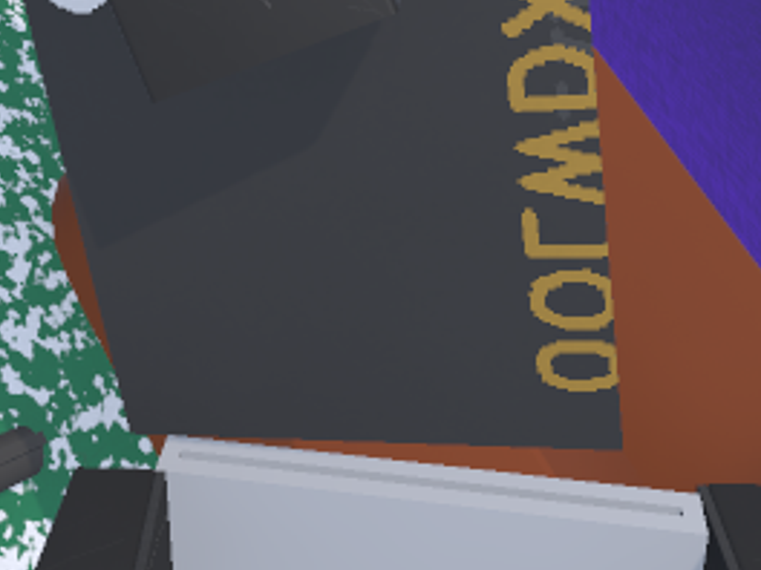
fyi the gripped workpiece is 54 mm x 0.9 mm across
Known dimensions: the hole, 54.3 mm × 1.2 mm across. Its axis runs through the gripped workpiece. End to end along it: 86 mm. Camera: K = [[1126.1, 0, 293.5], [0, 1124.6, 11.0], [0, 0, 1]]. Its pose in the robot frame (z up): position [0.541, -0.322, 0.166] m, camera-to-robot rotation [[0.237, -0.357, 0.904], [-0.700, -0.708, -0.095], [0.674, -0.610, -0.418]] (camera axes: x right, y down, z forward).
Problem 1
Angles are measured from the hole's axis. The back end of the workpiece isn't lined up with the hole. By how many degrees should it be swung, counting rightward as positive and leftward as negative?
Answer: +8°
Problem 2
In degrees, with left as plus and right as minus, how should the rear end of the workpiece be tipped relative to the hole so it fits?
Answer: -8°
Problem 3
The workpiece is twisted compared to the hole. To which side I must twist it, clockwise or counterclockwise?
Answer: Counterclockwise
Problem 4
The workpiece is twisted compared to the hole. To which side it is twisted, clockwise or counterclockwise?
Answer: Clockwise
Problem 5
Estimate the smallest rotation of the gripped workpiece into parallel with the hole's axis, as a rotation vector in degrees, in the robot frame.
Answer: [8, 0, 0]
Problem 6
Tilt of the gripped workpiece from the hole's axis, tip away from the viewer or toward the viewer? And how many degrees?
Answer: Toward, 2°
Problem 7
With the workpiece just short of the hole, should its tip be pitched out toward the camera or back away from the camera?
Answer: Back away from the camera
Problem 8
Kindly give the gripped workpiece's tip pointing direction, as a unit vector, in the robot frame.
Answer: [-0.01, -0.80, -0.60]
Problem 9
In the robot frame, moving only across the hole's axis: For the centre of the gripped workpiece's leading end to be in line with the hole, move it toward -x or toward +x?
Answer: +x
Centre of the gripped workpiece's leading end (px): x=362, y=440
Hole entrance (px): x=422, y=481
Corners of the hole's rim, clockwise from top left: x=190, y=451, x=671, y=506, x=672, y=515, x=188, y=459
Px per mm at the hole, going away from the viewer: 6.9
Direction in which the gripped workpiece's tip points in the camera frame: [0.15, 0.94, 0.32]
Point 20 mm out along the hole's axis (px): x=427, y=329
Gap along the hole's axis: 5.0 mm
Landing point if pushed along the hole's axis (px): x=362, y=476
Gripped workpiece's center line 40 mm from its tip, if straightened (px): x=366, y=106
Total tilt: 8°
